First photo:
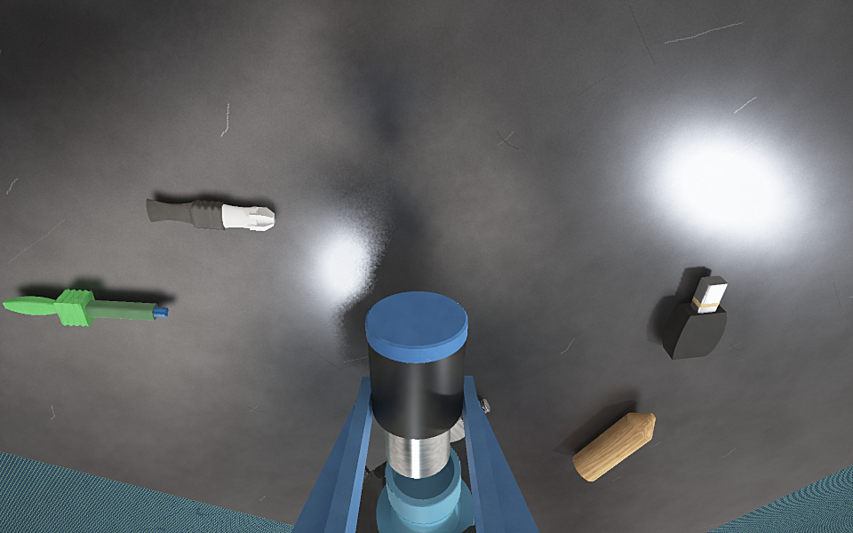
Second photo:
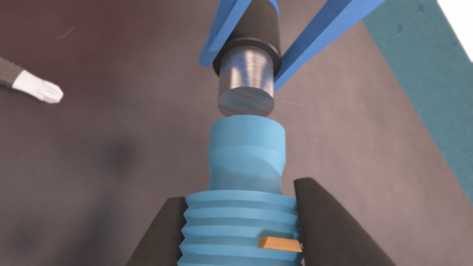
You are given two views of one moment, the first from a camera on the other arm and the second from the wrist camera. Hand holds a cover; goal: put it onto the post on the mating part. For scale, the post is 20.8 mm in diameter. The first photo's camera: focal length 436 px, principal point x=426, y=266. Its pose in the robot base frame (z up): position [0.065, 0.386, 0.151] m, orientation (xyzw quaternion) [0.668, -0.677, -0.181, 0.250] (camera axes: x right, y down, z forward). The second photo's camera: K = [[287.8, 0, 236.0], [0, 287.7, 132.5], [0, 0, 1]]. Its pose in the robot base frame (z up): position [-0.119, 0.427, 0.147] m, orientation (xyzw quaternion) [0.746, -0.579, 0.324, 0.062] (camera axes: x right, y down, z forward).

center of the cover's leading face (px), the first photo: x=423, y=468
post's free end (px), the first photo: x=418, y=450
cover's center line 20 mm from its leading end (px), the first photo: x=424, y=500
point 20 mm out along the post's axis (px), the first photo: x=418, y=490
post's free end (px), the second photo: x=245, y=105
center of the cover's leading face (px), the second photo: x=247, y=132
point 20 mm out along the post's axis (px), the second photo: x=244, y=154
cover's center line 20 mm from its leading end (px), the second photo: x=244, y=188
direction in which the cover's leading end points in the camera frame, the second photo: [0.06, -0.90, 0.43]
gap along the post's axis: 10 mm
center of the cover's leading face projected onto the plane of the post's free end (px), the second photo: x=247, y=108
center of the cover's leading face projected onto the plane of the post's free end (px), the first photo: x=423, y=447
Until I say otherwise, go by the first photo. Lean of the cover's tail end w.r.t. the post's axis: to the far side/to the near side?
far side
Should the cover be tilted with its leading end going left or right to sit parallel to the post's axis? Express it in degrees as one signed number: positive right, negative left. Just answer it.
+2
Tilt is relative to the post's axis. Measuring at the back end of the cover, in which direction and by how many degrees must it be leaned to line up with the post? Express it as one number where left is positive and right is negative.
+2°
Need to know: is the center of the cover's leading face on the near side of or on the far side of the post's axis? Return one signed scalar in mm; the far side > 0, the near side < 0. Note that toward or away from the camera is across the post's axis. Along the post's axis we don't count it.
+1
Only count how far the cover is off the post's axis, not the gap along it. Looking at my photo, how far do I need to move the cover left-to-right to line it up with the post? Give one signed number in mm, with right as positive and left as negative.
-2 mm
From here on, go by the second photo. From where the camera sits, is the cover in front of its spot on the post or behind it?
behind
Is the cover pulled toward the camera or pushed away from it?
pushed
